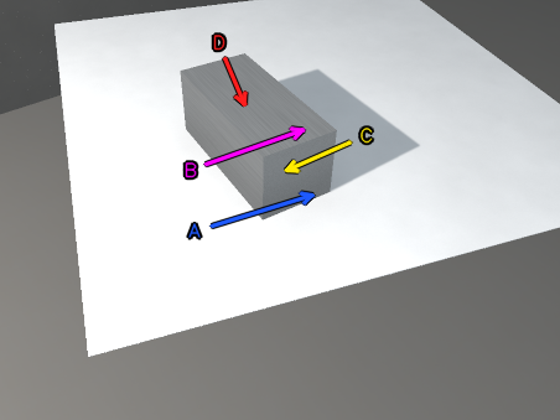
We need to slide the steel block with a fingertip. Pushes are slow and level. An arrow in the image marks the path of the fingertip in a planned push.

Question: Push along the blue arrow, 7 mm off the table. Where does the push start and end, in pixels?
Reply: From (212, 226) to (312, 195)

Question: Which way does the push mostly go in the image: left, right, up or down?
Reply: right

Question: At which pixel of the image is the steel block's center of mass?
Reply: (253, 129)

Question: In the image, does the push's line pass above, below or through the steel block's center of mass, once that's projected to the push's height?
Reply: Below it

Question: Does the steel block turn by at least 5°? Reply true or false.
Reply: true
